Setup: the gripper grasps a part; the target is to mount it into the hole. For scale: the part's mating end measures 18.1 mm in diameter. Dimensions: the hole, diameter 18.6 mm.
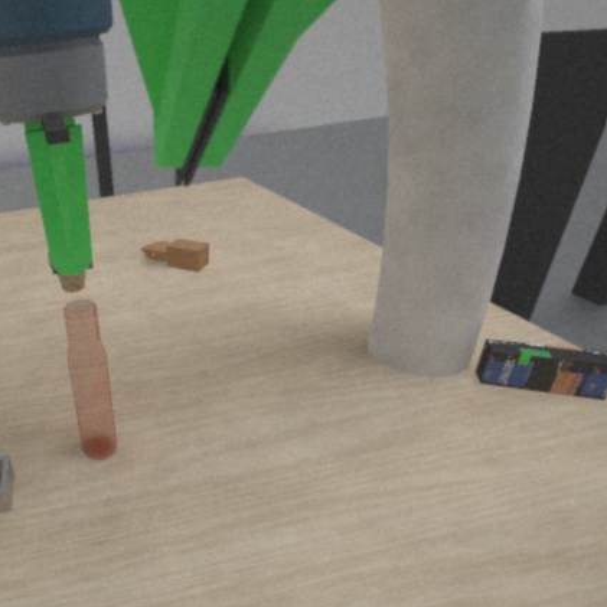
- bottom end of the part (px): (73, 286)
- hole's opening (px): (79, 306)
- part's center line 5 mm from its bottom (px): (72, 279)
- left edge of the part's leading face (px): (62, 288)
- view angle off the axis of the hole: 62°
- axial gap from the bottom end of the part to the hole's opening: 12 mm
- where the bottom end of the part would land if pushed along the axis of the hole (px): (76, 304)
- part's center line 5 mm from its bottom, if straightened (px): (72, 279)
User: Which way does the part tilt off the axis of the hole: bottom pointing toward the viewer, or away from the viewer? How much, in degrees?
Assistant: 3° away
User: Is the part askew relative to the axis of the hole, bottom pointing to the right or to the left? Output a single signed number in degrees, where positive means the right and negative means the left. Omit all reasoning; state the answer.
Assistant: 0
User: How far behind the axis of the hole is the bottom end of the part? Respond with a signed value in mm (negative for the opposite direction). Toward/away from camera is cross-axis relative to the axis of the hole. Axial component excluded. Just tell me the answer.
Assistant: 4
